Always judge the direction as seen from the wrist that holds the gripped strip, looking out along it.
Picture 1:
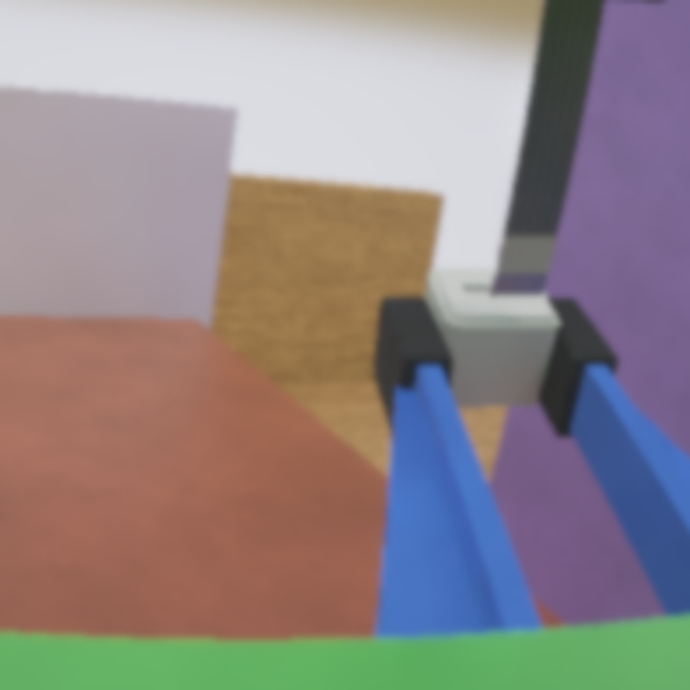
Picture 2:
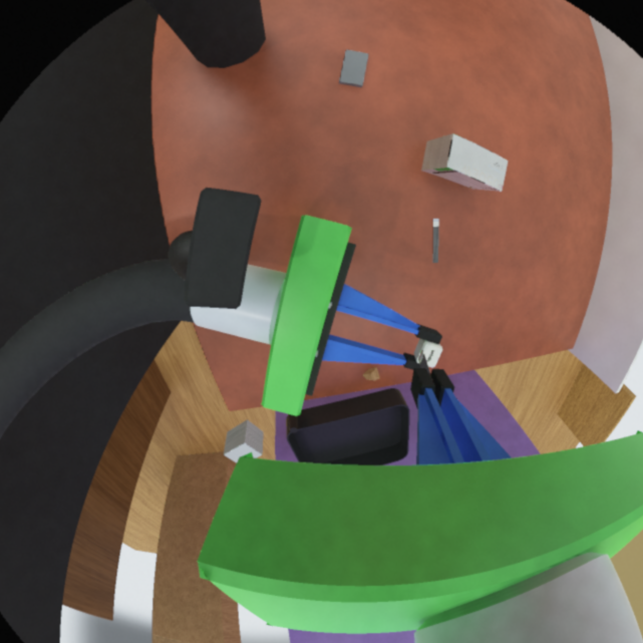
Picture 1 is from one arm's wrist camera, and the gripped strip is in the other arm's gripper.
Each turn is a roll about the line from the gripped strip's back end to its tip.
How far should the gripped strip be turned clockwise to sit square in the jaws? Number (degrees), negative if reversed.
-14
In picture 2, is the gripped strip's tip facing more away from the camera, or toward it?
Away
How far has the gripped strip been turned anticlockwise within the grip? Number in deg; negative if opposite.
-14
